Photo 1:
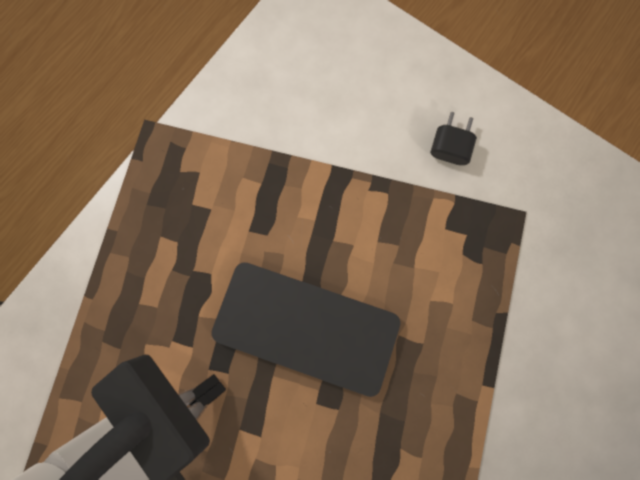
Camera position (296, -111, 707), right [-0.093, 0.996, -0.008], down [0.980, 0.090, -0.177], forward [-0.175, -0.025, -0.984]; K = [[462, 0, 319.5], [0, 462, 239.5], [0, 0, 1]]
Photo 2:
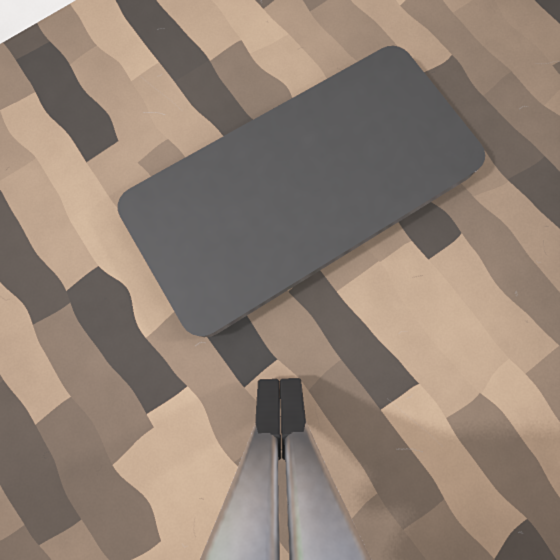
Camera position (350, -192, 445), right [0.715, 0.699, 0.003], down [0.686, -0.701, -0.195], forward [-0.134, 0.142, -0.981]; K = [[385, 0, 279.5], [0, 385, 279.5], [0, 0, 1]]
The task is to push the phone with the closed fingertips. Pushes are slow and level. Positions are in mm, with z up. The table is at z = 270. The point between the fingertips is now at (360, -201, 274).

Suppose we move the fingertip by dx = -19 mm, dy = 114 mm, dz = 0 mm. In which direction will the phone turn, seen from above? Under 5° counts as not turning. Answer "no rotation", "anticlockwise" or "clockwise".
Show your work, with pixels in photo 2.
The push goes from (279, 389) to (417, 182).
In photo 2, it goes mostly up.
The center of mass is at (303, 183).
The push's line passes right of the center of mass.
Pushing up, right of the center of mass, turns it counterclockwise.
Answer: anticlockwise

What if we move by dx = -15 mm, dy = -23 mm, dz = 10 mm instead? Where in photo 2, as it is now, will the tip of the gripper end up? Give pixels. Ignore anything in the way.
(212, 407)

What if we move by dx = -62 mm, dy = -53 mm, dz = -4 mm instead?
(93, 377)
